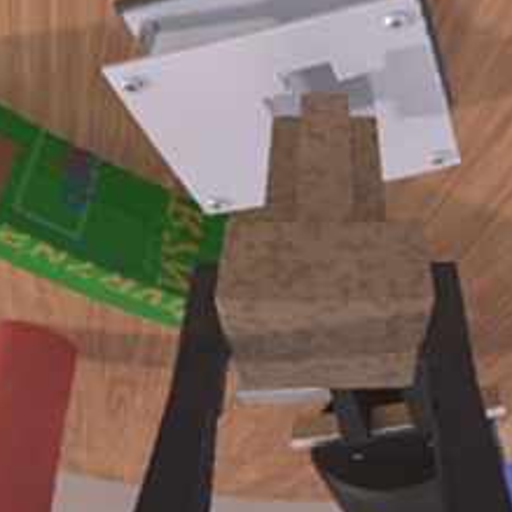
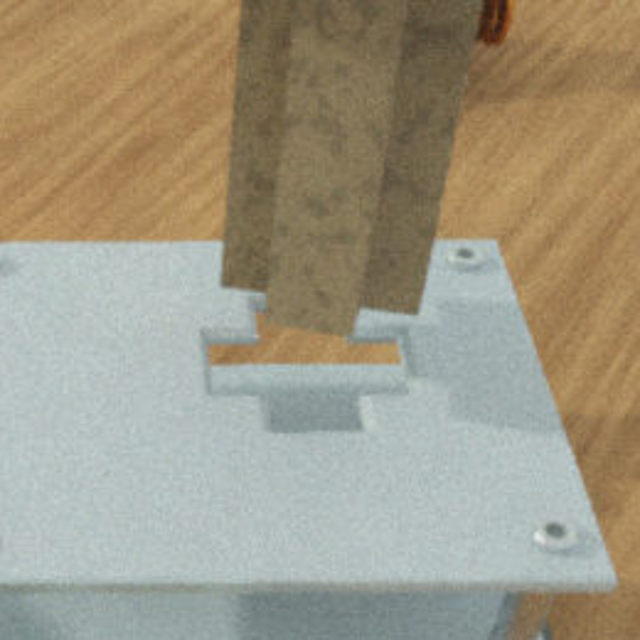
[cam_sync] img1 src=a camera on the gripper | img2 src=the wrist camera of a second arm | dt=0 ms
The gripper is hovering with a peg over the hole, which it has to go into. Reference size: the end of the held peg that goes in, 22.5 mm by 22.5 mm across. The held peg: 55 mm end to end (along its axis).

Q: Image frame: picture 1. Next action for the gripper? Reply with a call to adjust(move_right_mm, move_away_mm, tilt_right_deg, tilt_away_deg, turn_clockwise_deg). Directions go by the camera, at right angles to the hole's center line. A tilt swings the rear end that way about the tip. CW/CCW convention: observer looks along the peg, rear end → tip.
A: adjust(-0.2, 1.9, 2, 6, -17)
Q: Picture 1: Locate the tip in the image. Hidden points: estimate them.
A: (324, 132)
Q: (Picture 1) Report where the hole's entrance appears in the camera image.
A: (322, 105)
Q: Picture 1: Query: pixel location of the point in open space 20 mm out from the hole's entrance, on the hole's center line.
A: (325, 171)
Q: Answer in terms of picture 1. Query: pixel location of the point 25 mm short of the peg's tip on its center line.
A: (324, 219)
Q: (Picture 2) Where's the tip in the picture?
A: (324, 280)
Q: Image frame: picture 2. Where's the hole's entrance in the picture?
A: (308, 360)
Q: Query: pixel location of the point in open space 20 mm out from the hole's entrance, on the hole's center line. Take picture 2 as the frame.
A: (332, 215)
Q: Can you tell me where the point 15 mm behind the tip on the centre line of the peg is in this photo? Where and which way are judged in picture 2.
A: (341, 155)
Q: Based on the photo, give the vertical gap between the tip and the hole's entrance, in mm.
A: 10
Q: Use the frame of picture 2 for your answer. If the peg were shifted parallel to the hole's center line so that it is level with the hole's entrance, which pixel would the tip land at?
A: (312, 350)
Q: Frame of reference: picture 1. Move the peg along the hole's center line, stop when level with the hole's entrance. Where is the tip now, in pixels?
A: (323, 99)
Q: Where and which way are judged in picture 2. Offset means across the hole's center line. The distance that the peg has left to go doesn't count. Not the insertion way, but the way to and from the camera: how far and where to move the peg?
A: 2 mm closer to the camera
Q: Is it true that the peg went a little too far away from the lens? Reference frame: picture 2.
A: Yes
